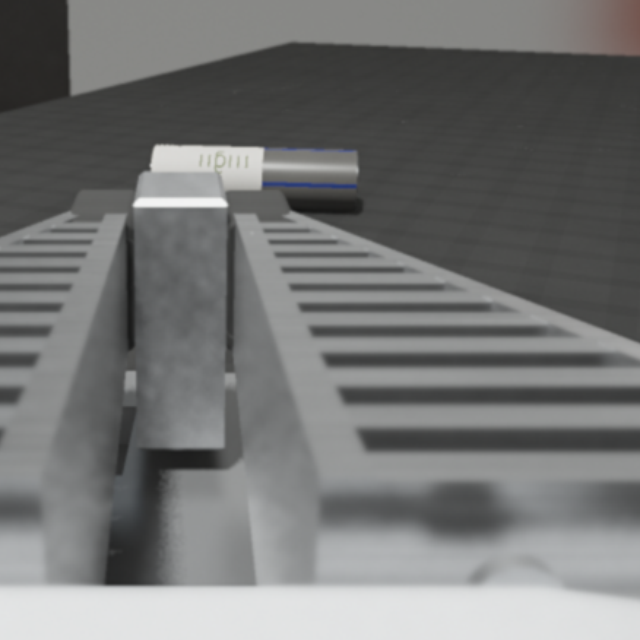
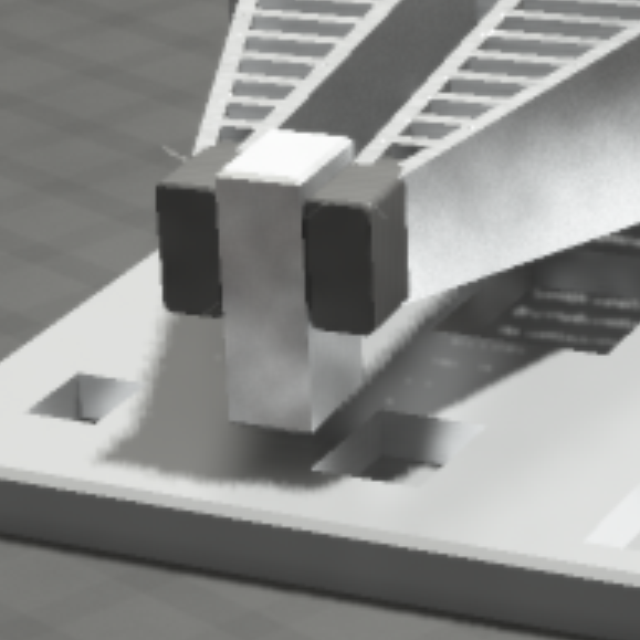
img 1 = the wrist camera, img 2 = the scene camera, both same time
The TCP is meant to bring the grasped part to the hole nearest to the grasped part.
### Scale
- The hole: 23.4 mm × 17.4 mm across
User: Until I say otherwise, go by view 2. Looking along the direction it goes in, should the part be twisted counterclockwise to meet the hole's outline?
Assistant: No.
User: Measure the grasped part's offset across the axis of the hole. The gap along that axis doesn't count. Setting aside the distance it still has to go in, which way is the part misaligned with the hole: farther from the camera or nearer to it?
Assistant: Farther
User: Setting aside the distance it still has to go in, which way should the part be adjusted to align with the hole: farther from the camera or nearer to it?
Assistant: Nearer
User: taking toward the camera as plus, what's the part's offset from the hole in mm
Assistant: -8.7 mm
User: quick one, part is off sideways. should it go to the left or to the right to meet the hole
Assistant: to the right
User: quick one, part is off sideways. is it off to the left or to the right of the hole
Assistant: to the left
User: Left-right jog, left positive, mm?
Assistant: -14.6 mm
